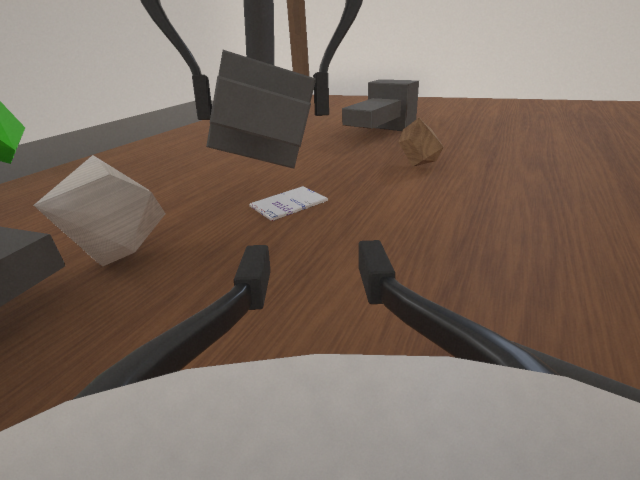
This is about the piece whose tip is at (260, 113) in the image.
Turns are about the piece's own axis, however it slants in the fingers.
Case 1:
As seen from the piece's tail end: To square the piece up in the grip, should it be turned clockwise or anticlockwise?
clockwise
